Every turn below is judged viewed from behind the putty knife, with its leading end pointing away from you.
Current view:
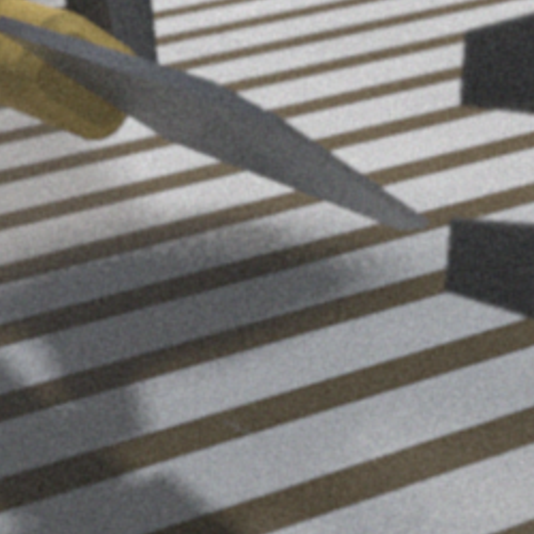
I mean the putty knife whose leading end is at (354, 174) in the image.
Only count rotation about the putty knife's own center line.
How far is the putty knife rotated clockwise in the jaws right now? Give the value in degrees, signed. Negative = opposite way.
-17.5
